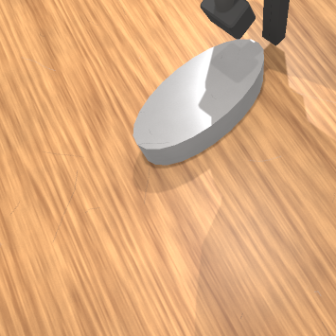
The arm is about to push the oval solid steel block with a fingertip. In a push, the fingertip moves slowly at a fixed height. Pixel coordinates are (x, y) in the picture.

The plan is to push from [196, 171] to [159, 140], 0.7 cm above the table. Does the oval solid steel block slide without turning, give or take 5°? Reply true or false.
false
